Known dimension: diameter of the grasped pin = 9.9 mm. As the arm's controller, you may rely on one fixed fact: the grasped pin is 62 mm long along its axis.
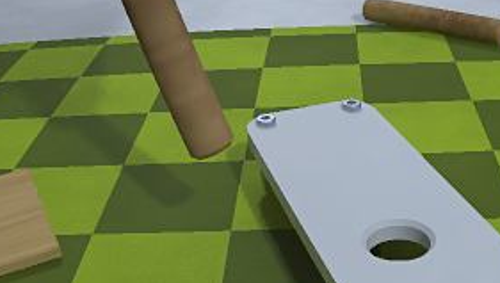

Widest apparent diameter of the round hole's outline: 65 px
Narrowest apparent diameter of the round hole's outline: 36 px
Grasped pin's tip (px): (214, 150)
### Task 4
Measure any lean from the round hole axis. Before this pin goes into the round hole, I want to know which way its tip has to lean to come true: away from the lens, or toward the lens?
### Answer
Away from the lens
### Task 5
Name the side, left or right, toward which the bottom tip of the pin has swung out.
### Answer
right
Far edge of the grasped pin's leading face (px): (216, 144)
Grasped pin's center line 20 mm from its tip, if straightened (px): (204, 58)
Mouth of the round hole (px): (398, 239)
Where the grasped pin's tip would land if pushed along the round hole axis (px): (220, 199)
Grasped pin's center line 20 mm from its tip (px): (174, 61)
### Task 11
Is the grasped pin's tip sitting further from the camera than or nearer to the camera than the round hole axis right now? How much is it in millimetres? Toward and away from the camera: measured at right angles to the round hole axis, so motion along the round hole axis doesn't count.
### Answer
19.7 mm further
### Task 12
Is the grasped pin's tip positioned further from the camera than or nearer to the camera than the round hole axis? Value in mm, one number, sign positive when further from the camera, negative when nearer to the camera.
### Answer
+19.7
